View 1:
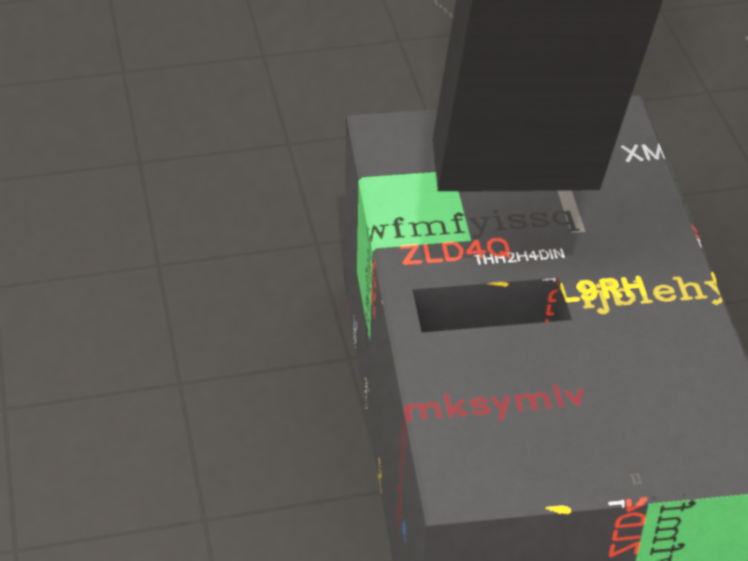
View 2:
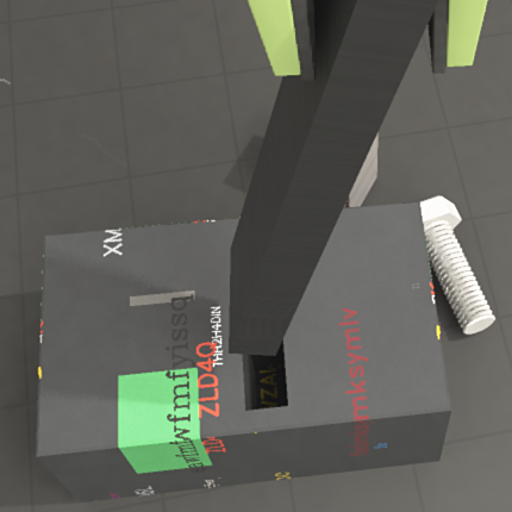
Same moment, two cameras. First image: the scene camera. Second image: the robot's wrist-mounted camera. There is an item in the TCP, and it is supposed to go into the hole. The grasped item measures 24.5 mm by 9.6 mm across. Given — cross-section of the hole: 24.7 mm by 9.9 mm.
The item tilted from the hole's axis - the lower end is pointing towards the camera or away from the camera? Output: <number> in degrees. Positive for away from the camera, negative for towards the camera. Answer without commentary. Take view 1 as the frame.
14
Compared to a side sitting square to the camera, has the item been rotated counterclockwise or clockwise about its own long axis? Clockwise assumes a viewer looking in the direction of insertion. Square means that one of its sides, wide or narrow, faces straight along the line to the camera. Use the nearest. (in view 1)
counterclockwise
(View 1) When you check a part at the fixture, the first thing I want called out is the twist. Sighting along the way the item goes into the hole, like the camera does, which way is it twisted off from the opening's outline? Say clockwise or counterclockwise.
clockwise
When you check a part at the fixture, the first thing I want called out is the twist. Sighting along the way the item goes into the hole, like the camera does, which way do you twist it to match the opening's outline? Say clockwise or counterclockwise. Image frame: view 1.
counterclockwise
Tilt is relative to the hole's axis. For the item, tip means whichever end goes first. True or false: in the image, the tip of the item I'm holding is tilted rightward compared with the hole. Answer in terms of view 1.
False
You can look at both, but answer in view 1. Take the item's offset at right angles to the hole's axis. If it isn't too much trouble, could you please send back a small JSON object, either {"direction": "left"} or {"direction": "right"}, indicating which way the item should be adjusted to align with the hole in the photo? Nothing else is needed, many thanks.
{"direction": "left"}
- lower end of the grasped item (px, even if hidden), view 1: [514, 169]
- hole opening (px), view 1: [491, 304]
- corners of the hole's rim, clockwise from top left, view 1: [412, 289], [559, 277], [572, 320], [421, 332]
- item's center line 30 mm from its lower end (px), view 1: [546, 41]
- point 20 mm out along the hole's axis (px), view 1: [500, 213]
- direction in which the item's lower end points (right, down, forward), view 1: [-0.07, 0.52, 0.85]
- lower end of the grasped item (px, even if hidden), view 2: [251, 303]
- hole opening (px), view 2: [263, 358]
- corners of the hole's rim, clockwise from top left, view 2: [239, 312], [280, 308], [288, 406], [245, 410]
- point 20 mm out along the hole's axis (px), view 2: [256, 325]
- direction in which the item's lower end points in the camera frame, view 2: [-0.29, 0.49, 0.82]
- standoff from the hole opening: 28.9 mm
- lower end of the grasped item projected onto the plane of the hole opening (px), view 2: [262, 352]
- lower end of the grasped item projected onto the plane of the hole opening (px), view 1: [500, 303]
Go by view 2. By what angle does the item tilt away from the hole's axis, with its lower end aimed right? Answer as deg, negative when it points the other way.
-14
